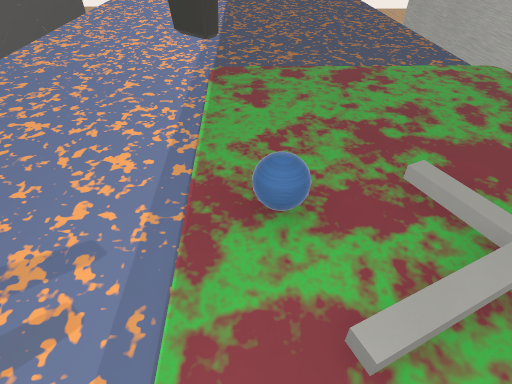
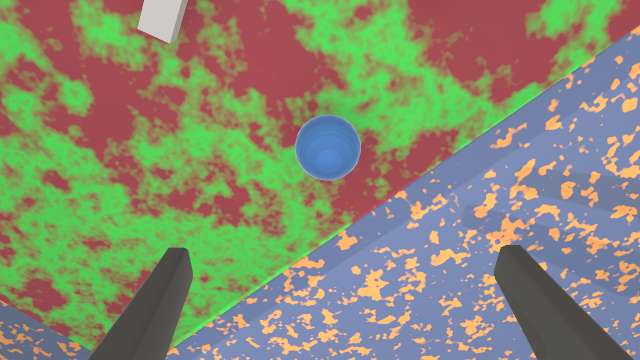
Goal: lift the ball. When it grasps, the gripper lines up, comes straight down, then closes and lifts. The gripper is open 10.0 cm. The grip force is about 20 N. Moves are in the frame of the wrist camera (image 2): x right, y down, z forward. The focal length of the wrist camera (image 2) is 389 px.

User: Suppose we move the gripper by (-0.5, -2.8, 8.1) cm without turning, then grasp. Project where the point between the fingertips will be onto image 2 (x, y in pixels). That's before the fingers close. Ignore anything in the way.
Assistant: (325, 177)

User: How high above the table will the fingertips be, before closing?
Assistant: 2.2 cm

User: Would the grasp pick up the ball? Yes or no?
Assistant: No
